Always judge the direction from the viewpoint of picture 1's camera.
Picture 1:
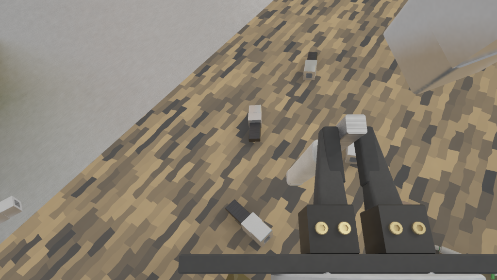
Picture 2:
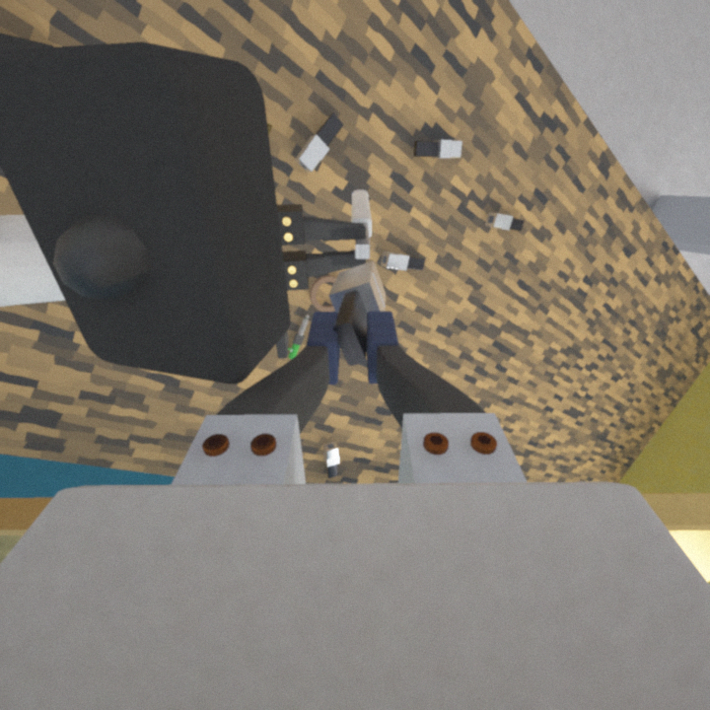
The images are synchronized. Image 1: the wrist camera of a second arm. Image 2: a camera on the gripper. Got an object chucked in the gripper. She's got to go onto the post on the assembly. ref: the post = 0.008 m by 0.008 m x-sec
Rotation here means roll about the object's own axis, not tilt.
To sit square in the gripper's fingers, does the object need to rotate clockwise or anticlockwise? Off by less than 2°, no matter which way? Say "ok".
clockwise
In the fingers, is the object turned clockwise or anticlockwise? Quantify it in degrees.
20° anticlockwise
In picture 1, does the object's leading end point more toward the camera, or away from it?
away
